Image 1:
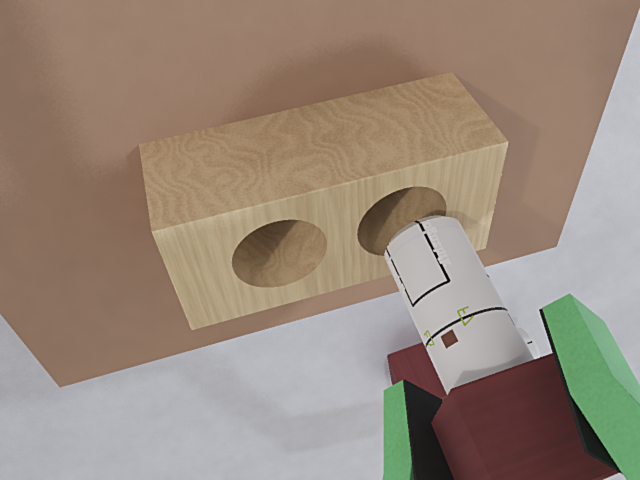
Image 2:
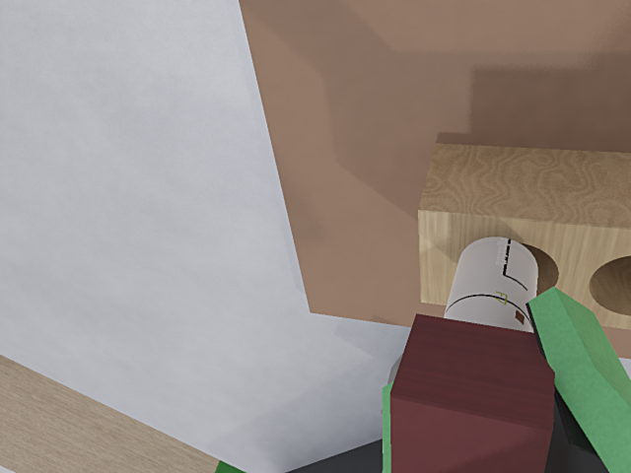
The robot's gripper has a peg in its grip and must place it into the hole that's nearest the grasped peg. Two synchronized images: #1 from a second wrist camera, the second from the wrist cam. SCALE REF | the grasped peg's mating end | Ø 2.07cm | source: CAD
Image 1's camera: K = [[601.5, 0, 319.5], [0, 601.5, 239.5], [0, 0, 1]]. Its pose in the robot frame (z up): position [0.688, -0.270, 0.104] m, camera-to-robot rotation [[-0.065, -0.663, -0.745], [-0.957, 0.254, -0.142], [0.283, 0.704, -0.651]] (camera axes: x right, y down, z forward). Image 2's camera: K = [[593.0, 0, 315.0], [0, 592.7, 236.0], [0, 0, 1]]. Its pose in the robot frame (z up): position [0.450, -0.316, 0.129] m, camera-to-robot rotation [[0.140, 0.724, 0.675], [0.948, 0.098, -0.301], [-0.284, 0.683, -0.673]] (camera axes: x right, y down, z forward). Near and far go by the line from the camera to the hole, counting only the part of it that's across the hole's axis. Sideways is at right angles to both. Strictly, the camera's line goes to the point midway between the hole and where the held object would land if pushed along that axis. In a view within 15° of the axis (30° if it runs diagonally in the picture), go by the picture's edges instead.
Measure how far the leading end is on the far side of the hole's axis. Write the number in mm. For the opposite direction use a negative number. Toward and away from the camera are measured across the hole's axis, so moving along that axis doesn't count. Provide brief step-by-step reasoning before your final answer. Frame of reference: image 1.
Image 1: leading end at (419, 235), hole at (402, 222)
Image 2: leading end at (498, 265), hole at (512, 273)
Let g be the gap along the axis, d the offset away from image 1's camera, and s the offset to the right in image 1
s ≈ 2.2 mm
In image 1 it looks 4.9 mm out along the axis: 0.78 g + 0.63 d - 0.01 s = 4.9
In image 2 it looks -1.8 mm out along the axis: 0.73 g - 0.65 d + 0.23 s = -1.8
Solving: g = 1.8 mm, d = 5.6 mm
So: 5.6
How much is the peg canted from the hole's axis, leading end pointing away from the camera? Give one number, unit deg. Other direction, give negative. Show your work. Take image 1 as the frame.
If it were straight, the peg would be seen about 53° from end-on
It's seen about 64° from end-on
Its rear end leans 64 - 53 = 11° away from the camera, so its leading end points toward the camera
So: -11
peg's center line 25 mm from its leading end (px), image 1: (462, 321)
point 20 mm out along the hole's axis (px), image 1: (434, 282)
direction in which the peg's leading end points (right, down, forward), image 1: [-0.32, -0.81, 0.49]
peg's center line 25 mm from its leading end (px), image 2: (487, 323)
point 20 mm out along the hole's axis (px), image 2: (508, 329)
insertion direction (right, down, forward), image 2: [0.28, -0.68, 0.67]
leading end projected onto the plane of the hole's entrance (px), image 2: (498, 260)
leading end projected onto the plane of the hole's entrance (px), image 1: (416, 230)
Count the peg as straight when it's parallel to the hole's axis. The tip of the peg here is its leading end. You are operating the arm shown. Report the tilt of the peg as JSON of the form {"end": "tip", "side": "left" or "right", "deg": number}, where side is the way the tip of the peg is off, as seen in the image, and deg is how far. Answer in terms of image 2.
{"end": "tip", "side": "right", "deg": 2}
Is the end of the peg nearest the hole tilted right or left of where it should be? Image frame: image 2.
right
